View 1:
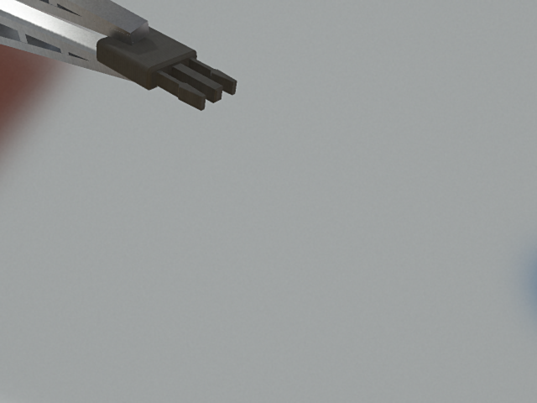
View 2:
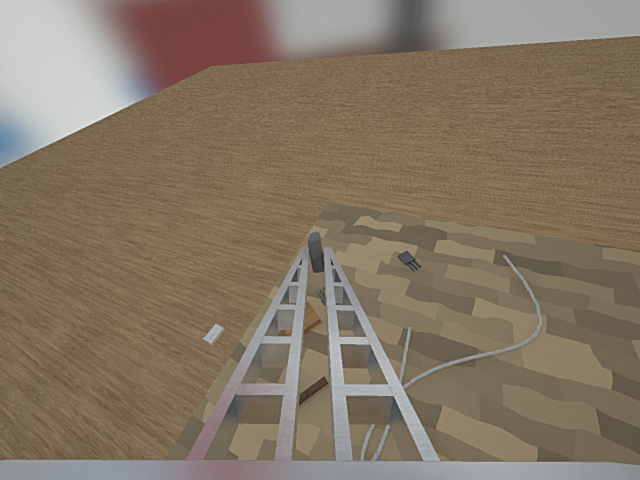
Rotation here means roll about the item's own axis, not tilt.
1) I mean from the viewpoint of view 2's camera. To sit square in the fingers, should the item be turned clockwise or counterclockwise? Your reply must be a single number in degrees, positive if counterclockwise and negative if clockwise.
-10
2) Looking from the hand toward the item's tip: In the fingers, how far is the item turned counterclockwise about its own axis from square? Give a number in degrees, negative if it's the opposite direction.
10
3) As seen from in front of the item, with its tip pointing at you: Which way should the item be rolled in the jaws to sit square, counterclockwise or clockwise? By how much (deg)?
counterclockwise, 10°
